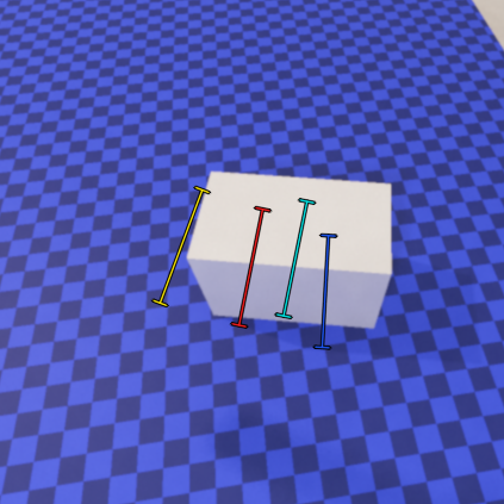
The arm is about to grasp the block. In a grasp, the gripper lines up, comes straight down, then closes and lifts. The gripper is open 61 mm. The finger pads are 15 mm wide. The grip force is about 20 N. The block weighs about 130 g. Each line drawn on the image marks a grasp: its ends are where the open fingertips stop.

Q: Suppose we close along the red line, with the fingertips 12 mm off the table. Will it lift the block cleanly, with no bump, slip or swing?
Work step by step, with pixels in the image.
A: Open fingertips: [239, 325] and [262, 209]
Way in: clear.
The fingers overlap it by 37 mm from their tips.
Width at the pads: 40 mm
Once gripped, the pads press on it head-on.
Weight: about 130 g
Center of mass: [296, 253], 21 mm horizontally from the middle of where it's gripped
The pads can hold that.
Answer: Yes.
